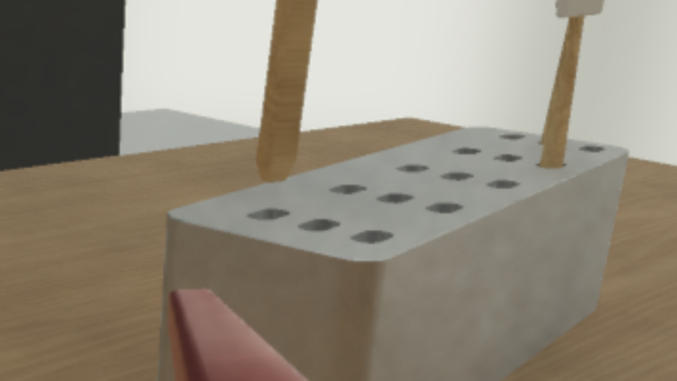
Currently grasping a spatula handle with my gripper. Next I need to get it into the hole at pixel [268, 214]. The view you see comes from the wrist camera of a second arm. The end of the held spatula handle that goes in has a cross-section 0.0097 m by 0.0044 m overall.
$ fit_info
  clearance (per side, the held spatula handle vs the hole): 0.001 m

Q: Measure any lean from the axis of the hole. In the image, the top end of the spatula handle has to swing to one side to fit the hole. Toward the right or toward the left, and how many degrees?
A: Toward the left, 2.1°

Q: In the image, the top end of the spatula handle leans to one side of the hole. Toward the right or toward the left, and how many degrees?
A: Toward the right, 2.1°

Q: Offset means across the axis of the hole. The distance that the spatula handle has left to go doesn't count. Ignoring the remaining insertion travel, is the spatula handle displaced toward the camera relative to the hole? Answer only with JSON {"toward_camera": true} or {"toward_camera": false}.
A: {"toward_camera": true}
